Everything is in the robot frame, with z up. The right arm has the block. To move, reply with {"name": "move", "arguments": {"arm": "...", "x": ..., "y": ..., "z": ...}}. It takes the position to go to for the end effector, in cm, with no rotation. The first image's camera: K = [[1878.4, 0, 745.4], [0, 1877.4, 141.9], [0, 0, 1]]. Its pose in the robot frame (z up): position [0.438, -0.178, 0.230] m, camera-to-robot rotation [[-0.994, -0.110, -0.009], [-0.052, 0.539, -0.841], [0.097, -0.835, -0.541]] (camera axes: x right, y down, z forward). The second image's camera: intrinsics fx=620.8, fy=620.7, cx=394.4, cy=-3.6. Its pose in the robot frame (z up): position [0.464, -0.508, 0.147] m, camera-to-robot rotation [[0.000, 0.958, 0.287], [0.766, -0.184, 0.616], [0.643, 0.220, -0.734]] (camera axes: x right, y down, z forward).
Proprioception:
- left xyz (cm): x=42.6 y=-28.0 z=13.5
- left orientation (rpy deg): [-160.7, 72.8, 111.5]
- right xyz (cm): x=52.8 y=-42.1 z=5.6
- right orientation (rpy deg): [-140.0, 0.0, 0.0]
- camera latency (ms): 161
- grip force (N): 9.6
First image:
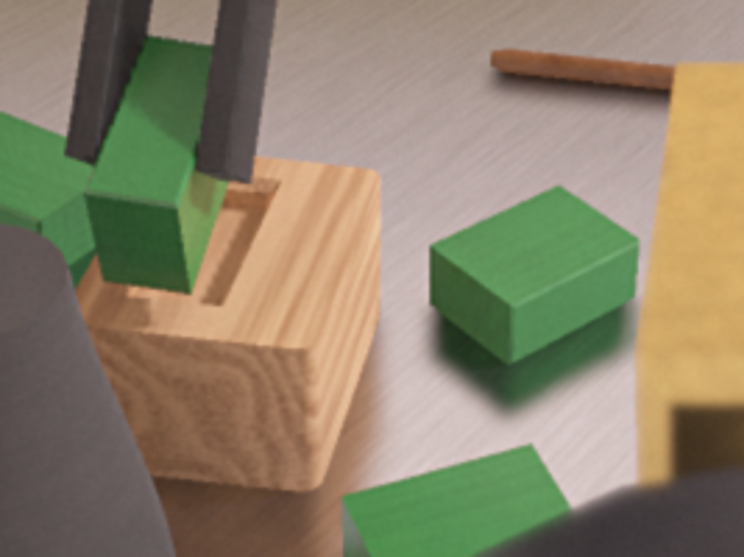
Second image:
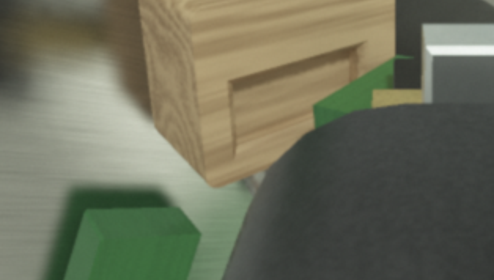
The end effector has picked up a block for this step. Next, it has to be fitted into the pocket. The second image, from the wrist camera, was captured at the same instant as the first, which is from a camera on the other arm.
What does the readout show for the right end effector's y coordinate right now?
-42.1 cm

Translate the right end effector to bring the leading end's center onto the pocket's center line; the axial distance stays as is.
{"name": "move", "arguments": {"arm": "right", "x": 52.7, "y": -42.9, "z": 5.6}}
